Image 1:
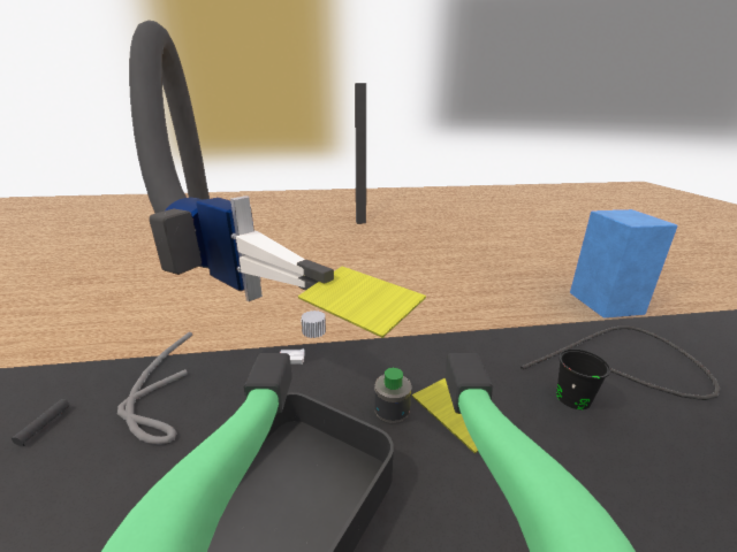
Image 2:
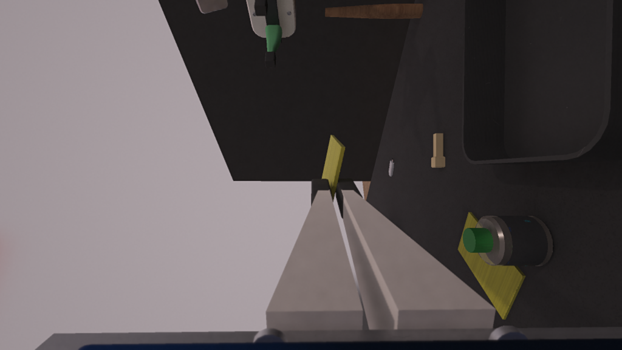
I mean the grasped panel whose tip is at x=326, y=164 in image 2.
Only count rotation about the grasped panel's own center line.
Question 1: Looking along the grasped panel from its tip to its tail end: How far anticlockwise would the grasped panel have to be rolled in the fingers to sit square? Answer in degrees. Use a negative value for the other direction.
-12
